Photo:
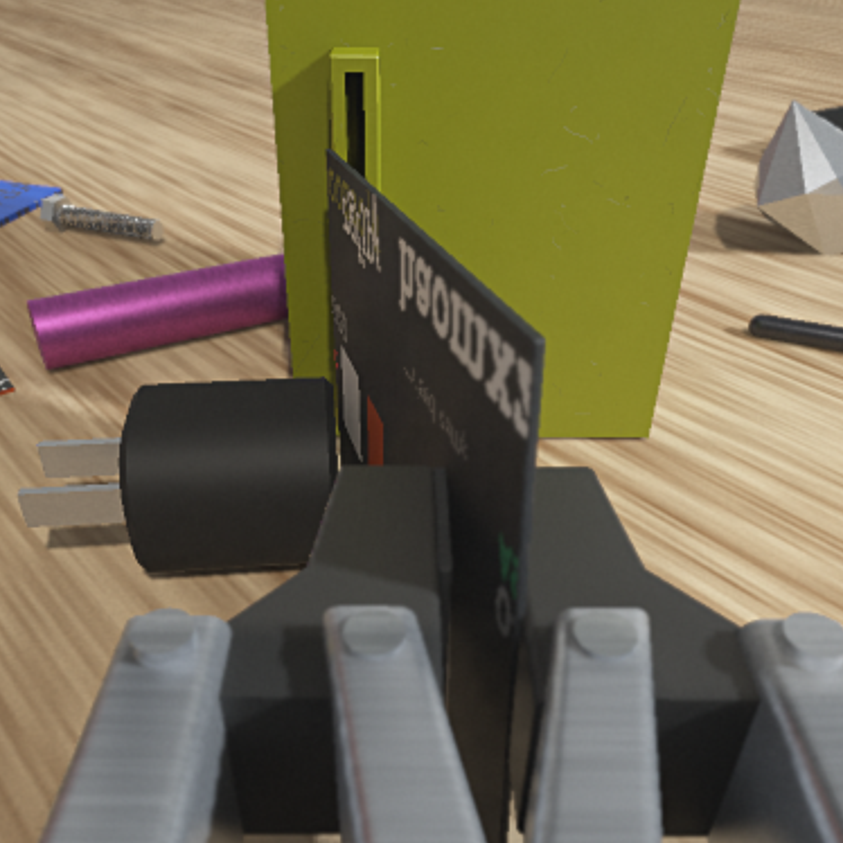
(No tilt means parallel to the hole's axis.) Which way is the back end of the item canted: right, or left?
It's canted right.

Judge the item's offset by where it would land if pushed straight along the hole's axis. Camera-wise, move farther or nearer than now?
Nearer

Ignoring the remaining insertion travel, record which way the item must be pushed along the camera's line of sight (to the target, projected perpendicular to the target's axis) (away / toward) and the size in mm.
Toward, 9.4 mm

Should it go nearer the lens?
Yes

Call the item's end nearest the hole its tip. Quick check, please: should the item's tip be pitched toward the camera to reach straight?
Yes

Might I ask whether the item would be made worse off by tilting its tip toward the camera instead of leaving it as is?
No

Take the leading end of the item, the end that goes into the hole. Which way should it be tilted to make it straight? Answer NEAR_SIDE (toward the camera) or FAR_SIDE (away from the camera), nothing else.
NEAR_SIDE

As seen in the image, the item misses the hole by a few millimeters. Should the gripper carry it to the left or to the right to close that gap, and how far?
To the right, 2.3 mm

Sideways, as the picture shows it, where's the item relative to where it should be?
Too far left
